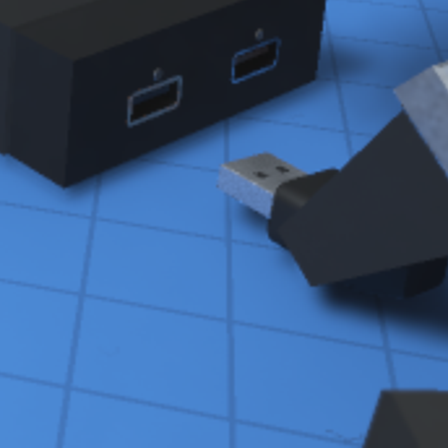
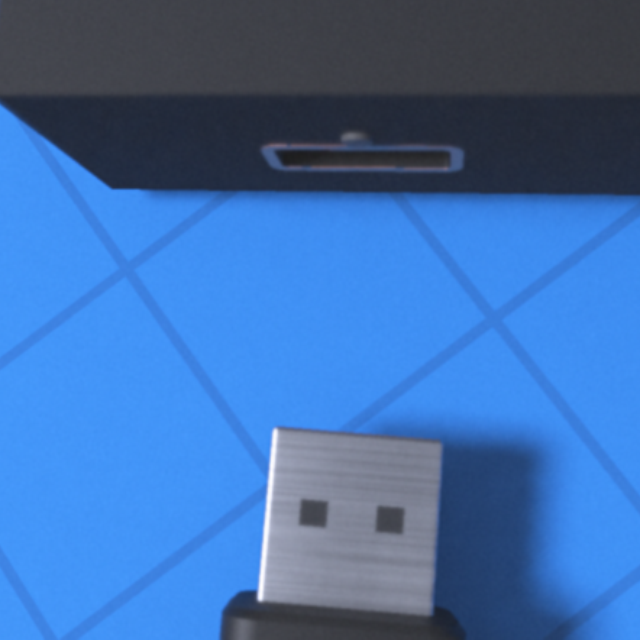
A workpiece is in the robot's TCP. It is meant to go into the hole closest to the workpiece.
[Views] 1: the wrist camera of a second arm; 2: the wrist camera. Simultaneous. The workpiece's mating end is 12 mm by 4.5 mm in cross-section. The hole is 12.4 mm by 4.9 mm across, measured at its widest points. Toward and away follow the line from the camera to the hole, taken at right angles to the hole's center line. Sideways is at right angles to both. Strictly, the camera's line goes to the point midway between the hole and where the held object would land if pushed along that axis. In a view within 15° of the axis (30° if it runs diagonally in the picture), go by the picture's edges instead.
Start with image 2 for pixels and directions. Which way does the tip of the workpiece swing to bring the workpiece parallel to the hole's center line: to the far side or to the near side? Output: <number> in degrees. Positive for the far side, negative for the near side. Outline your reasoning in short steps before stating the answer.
If it were straight, the workpiece would be seen about 89° from end-on
It's seen about 89° from end-on
Its back end leans 89 - 89 = 0°
So: 0
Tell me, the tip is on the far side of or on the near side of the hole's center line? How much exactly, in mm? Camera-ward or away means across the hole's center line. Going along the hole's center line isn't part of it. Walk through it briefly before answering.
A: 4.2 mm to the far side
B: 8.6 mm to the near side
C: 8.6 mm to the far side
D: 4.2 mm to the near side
Image 2: tip at (357, 433), hole at (363, 158)
Image 1: tip at (241, 169), hole at (154, 100)
Let g be the gap along the axis, d the offset away from image 2's camera, and s the offset to the right in image 2
s ≈ 0.2 mm
In image 2 it looks 19.7 mm out along the axis: 0.96 g + 0.27 d = 19.7
In image 1 it looks 3.6 mm across the axis (down is positive): 0.88 d - 0.47 s = 3.6
Solving: g = 19.3 mm, d = 4.2 mm
So: A
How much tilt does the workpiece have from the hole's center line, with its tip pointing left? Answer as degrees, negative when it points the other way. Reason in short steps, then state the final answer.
Tip at (357, 433)
10 mm back along its center line: (346, 577)
If it were straight, that would be at (352, 577)
The difference has a component of 6.2 px left
At about 14.24 px/mm, that's 6.2 / 14.24 = 0.4 mm
Its back end leans asin(0.4 / 10) = 2° that way, so its tip points right
So: -2
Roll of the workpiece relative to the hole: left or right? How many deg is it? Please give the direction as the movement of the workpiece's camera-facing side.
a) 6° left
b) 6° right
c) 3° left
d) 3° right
b
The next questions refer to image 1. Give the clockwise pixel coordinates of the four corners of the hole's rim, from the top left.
(132, 97), (178, 79), (176, 103), (129, 122)
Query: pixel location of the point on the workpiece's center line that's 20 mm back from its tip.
(343, 226)
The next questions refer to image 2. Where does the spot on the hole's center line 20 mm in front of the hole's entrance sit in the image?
(353, 443)
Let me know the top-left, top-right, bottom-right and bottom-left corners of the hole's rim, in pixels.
(272, 148), (450, 149), (450, 168), (282, 166)
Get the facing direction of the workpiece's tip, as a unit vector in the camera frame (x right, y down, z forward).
[0.08, -0.98, 0.18]
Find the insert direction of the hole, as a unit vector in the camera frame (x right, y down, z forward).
[0.04, -0.98, 0.18]
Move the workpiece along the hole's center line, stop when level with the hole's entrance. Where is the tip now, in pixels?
(366, 173)
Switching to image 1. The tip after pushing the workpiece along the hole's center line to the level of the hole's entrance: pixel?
(152, 122)
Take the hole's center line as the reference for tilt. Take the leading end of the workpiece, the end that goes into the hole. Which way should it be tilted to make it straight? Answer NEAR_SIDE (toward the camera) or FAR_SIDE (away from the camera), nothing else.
NEAR_SIDE
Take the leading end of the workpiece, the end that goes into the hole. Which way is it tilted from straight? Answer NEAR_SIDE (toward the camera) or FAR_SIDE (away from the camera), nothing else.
FAR_SIDE
